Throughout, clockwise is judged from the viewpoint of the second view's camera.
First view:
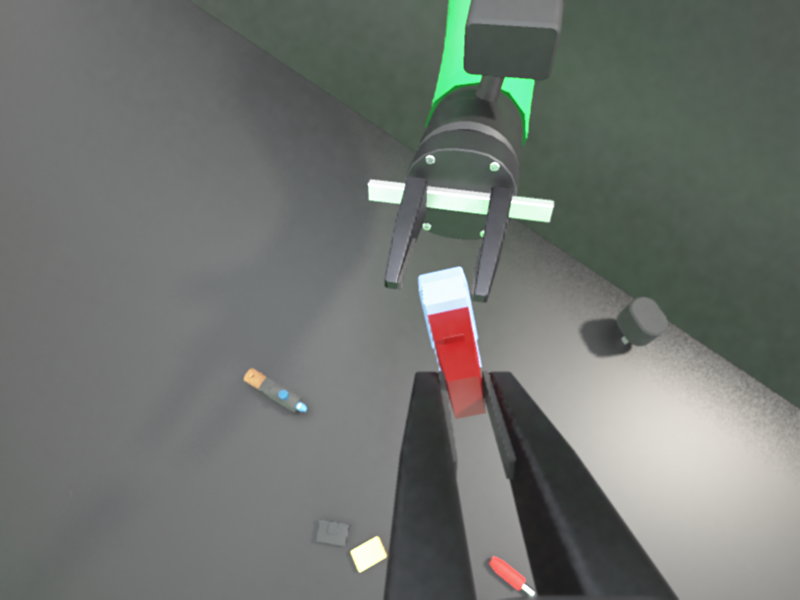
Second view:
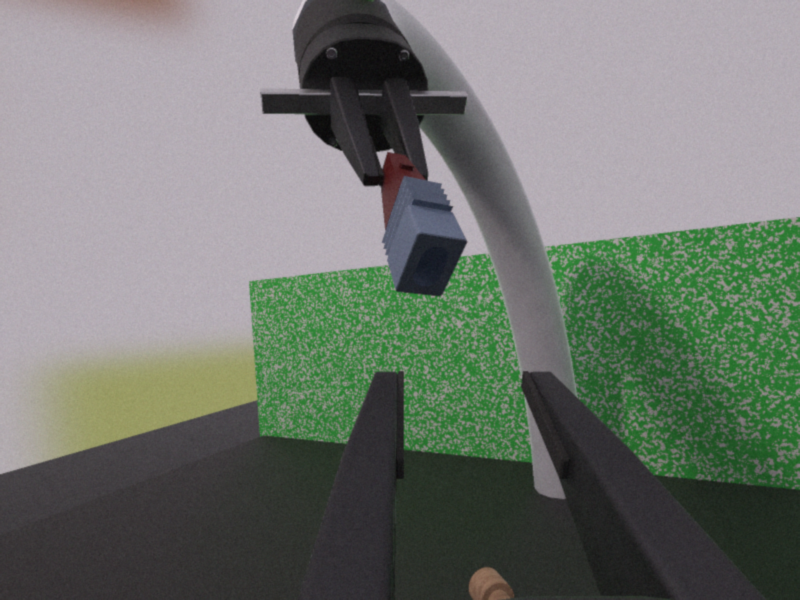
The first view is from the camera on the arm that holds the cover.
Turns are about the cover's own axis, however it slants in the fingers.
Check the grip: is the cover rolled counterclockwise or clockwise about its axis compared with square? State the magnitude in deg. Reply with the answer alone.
Clockwise, 13°
